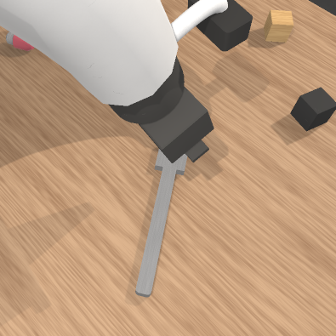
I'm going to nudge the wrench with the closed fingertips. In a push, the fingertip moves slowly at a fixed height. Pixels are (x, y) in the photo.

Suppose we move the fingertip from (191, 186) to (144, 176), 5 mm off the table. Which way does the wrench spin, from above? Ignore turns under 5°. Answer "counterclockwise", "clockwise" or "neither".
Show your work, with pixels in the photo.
In the photo, it goes mostly left.
The center of mass is at (161, 206).
The push's line passes above the center of mass.
Pushing left, above the center of mass, turns it counterclockwise.
Answer: counterclockwise
